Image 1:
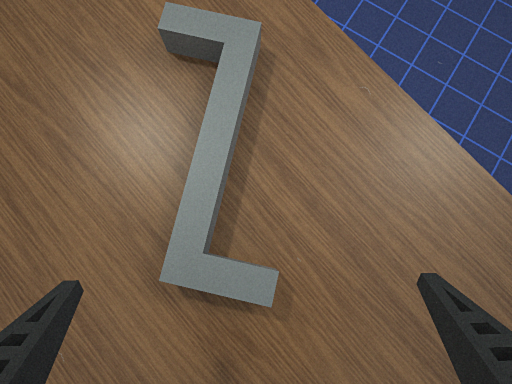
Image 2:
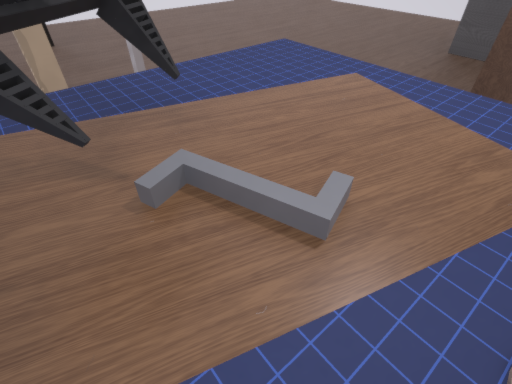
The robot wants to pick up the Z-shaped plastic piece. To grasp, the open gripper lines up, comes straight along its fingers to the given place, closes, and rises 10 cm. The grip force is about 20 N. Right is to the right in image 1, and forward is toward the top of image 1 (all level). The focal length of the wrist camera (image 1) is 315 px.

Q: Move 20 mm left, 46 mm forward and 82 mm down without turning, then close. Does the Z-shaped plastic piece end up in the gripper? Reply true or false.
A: true

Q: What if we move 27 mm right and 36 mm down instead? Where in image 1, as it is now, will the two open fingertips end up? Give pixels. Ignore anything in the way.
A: (191, 275) and (436, 270)

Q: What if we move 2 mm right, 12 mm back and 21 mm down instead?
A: (114, 313) and (397, 307)

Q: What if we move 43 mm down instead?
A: (132, 274) and (368, 269)
